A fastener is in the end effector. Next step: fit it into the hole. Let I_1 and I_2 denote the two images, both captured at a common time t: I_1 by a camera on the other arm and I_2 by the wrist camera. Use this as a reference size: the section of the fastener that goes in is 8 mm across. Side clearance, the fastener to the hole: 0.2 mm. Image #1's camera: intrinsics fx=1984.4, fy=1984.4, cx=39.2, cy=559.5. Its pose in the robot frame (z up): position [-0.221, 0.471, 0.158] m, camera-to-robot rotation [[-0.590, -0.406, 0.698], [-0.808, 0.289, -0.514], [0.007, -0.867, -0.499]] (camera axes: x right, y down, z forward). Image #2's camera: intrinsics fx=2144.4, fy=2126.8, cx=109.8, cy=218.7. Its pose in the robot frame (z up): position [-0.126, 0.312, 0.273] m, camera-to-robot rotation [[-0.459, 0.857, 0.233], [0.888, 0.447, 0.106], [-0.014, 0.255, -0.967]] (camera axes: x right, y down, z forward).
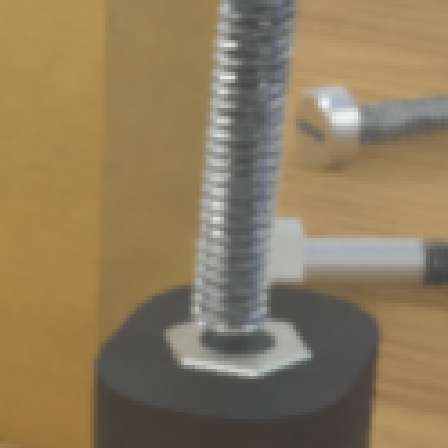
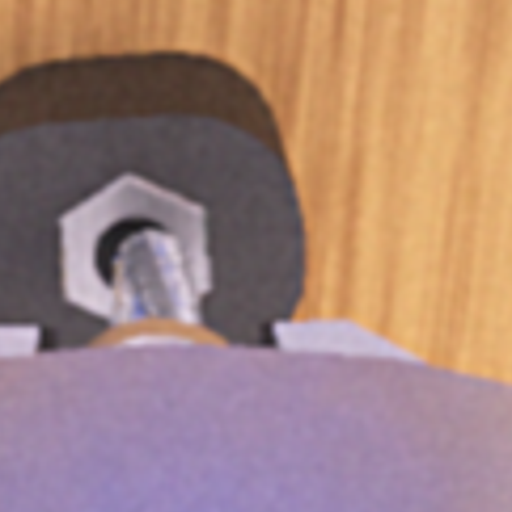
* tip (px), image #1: (228, 320)
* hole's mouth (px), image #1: (237, 340)
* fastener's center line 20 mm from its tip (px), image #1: (245, 139)
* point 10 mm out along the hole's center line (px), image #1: (242, 252)
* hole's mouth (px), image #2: (134, 256)
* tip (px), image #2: (153, 269)
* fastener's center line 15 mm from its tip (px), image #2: (155, 309)
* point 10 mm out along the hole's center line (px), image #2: (134, 285)
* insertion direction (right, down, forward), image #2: [0.01, -0.26, 0.97]
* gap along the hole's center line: 2.9 mm
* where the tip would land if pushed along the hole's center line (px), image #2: (153, 261)
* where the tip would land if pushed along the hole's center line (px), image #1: (226, 345)
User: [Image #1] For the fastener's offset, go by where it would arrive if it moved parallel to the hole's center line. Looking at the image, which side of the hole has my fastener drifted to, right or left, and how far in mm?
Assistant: Left, 1.1 mm
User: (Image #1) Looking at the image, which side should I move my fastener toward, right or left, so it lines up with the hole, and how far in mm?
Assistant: Right, 1.1 mm
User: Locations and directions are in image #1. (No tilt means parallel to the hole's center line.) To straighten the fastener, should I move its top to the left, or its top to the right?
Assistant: Top to the left
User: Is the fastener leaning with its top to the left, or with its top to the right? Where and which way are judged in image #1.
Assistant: Top to the right
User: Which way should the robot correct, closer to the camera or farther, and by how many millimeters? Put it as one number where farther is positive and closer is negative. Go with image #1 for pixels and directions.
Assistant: +1.6 mm
